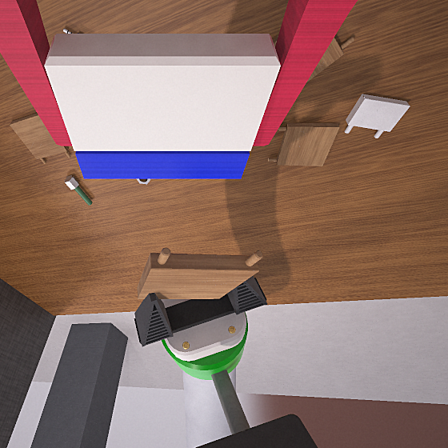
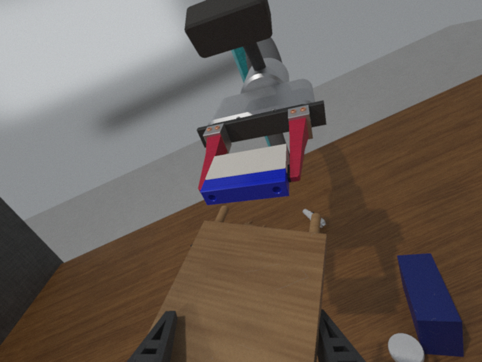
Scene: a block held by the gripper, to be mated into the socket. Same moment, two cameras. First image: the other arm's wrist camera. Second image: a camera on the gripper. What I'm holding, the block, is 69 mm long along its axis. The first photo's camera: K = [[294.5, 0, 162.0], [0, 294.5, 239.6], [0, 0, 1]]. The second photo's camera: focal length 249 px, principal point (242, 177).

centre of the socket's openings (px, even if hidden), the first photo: (162, 166)
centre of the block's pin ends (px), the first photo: (214, 252)
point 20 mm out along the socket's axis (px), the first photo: (162, 198)
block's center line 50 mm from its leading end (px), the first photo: (186, 284)
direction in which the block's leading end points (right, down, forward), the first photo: [0.18, -0.42, -0.89]
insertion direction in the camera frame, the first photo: [0.00, -0.48, -0.88]
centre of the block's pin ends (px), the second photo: (267, 211)
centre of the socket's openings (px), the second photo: (243, 194)
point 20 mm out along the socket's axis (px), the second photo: (238, 217)
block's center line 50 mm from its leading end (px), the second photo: (232, 327)
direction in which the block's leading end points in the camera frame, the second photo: [0.30, -0.69, 0.65]
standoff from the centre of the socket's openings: 35 mm
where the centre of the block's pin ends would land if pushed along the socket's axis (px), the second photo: (272, 165)
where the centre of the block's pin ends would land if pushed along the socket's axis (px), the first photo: (230, 207)

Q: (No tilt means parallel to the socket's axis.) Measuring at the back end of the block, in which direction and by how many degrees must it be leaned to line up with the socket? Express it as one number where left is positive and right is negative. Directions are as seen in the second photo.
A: -8.6°

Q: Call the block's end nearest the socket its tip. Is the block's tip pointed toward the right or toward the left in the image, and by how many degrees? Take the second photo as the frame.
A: Toward the right, 8.6°

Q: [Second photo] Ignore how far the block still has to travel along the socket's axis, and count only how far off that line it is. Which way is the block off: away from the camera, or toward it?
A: toward

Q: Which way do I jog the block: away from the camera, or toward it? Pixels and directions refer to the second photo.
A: away

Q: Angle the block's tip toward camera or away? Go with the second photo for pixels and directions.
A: away

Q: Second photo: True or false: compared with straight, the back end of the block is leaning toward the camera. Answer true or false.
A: false

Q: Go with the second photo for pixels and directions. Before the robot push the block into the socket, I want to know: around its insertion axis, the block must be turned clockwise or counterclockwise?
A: Counterclockwise

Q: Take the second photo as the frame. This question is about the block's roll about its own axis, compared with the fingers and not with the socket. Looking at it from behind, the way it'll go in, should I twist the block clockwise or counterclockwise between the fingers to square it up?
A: clockwise

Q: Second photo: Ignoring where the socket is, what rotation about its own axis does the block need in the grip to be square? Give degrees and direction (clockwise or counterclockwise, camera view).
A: 15.0° clockwise

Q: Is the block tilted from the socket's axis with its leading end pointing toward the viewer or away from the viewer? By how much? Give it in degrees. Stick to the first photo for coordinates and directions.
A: toward, 1.5°

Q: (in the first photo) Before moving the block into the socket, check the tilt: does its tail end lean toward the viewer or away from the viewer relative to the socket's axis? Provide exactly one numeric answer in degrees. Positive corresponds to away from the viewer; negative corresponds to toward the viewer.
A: 1.5
